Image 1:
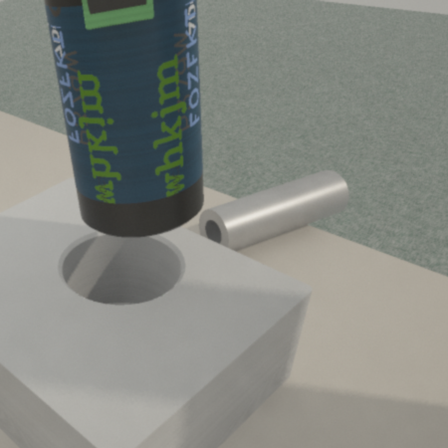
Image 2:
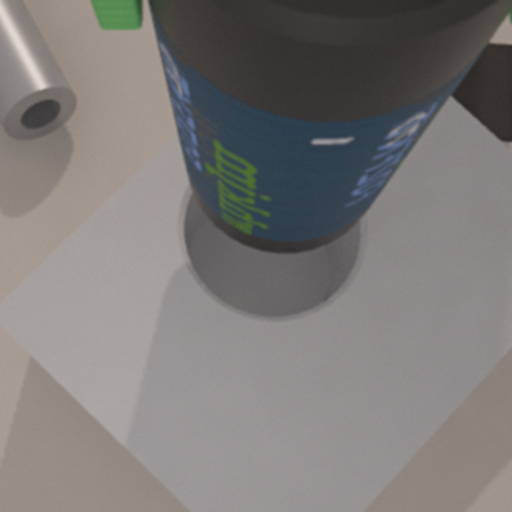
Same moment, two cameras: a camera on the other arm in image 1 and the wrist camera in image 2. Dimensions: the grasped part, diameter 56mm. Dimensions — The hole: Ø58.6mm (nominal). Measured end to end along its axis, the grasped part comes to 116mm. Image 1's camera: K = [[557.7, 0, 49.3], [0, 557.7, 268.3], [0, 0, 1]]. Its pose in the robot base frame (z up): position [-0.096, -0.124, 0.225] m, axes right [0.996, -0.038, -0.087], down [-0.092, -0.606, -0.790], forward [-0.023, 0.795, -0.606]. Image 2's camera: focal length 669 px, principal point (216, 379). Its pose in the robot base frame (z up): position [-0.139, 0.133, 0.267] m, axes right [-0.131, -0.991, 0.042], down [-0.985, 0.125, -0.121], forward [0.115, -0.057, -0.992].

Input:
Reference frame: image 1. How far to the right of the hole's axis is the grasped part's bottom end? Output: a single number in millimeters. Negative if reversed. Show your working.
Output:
Bottom at (141, 208), hole at (120, 263)
Gap along the axis ≈ 30.9 mm
Pushed straight in, it lands at (140, 262)
Its miss has a component of 19.7 px right
Scale that way ≈ 2.04 px/mm
Offset = 19.7 / 2.04 = 9.7 mm
Final answer: 9.7
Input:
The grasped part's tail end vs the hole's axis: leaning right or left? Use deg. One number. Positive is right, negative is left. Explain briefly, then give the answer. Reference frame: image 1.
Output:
Bottom at (141, 208)
50 mm back along its center line: (130, 101)
If it were straight, that would be at (142, 103)
The difference has a component of 12.6 px left
At about 2.47 px/mm, that's 12.6 / 2.47 = 5.1 mm
Its tail end leans asin(5.1 / 50) = 6° that way, so its bottom points right
Final answer: -6
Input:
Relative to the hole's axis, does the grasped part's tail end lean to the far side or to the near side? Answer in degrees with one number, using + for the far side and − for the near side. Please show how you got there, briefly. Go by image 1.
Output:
If it were straight, the grasped part would be seen about 58° from end-on
It's seen about 62° from end-on
Its tail end leans 62 - 58 = 4° to the far side, so its bottom points to the near side
Final answer: 4
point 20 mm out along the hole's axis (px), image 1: (120, 229)
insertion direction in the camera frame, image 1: [0.09, 0.79, 0.61]
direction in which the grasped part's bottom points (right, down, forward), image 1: [0.18, 0.83, 0.53]
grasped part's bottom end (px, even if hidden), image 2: (284, 156)
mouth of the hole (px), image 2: (273, 227)
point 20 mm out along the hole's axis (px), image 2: (282, 204)
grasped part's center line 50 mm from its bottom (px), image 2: (301, 71)
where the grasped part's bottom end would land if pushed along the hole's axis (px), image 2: (271, 199)
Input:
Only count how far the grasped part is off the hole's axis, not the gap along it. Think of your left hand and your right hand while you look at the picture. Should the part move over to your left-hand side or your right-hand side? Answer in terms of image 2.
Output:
It should move over to the right-hand side.
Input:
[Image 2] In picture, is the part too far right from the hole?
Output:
No
